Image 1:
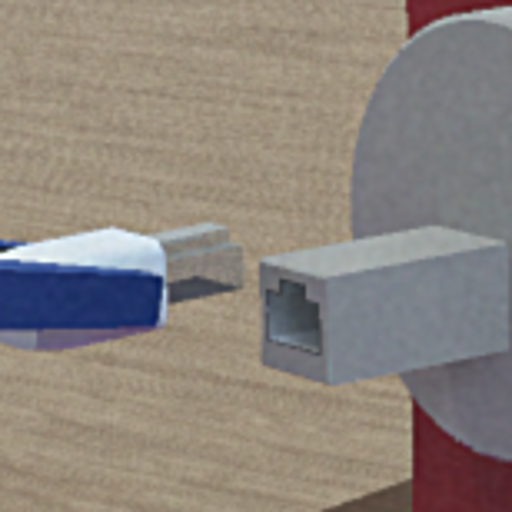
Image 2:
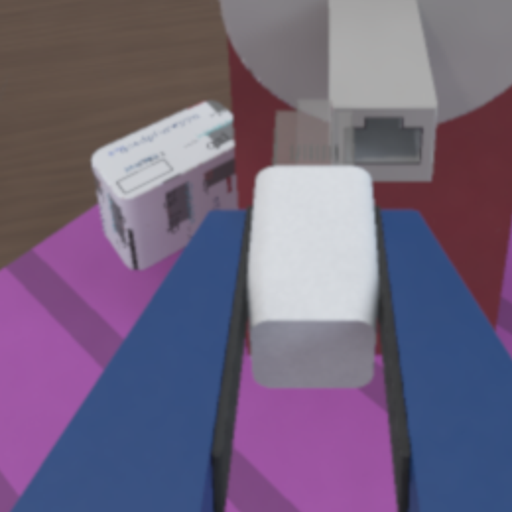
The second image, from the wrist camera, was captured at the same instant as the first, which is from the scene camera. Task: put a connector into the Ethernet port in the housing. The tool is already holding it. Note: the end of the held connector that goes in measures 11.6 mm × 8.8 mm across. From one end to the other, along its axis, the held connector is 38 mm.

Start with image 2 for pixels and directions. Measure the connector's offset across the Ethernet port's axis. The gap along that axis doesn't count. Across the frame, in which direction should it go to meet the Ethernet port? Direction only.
right

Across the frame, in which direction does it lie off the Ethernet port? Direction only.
left

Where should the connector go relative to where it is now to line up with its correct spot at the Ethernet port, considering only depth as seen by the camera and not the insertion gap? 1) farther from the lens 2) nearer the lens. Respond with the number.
1

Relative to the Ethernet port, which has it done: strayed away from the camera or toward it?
toward

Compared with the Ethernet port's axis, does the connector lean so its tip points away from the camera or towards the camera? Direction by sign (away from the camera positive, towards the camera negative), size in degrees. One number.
-1

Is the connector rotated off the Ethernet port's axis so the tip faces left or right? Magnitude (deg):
0 degrees

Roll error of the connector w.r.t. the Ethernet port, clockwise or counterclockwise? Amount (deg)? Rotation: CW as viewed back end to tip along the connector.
0 degrees
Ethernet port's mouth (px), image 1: (293, 322)
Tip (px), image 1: (221, 260)
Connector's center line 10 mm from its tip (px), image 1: (166, 272)
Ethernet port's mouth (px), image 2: (382, 146)
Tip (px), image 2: (314, 126)
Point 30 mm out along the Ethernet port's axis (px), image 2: (399, 304)
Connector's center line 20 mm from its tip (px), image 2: (313, 229)
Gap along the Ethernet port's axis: 5 mm
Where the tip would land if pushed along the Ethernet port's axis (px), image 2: (314, 106)
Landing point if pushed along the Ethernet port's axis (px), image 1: (246, 256)

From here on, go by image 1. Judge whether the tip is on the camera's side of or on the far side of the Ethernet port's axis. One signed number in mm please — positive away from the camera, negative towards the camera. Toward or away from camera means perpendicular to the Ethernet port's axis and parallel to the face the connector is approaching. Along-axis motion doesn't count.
9
